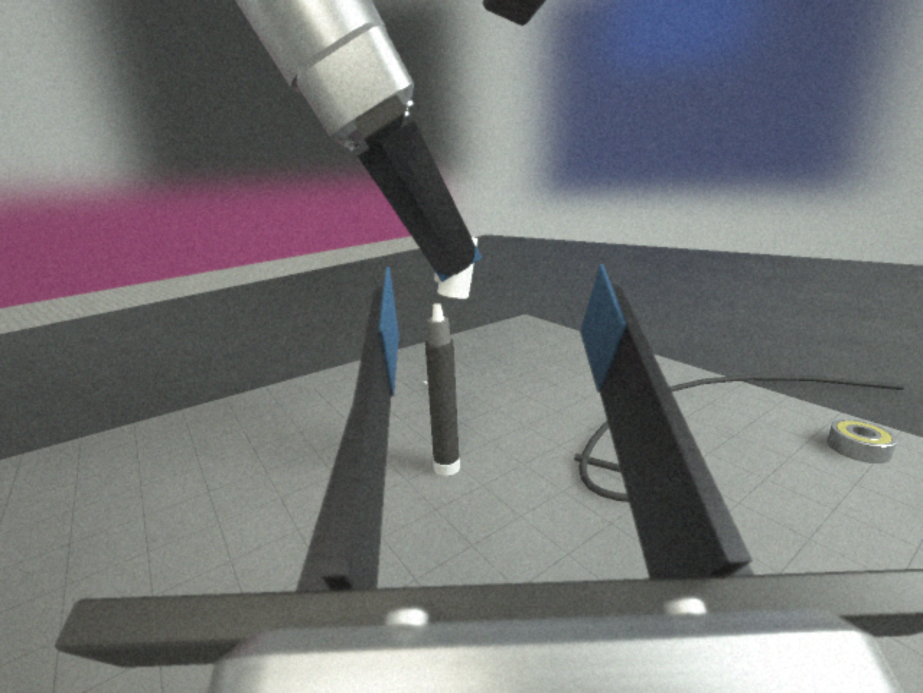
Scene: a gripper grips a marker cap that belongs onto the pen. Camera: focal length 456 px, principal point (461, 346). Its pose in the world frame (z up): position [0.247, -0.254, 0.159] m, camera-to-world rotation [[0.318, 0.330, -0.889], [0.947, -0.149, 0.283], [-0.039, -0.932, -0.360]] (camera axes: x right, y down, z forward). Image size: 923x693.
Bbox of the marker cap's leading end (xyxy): [437, 291, 468, 298]
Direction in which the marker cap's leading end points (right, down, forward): [-0.15, 0.95, 0.28]
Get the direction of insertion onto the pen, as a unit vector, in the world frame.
[0.00, 0.00, -1.00]
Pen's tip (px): (437, 304)
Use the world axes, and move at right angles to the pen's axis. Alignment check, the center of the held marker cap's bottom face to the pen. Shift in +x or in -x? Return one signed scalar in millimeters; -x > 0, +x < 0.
-1.0
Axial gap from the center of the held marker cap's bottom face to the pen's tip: 3.7 mm
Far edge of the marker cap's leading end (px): (452, 292)
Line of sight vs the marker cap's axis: 79.9°
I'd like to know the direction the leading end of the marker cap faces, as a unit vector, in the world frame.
[0.01, -0.21, -0.98]
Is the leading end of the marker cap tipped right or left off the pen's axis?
Left
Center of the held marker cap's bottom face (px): (452, 294)
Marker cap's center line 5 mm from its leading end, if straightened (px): (452, 285)
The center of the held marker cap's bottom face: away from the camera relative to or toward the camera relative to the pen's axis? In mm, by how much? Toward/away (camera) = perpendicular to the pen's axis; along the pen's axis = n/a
Hard to tell from this view: somewhere between 4.0 mm toward and 8.0 mm away. I'd look again from closer, or from another side.
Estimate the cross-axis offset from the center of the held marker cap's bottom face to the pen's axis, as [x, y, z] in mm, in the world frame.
[1.0, -8.8, 0.0]
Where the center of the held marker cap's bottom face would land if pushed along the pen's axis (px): (453, 302)
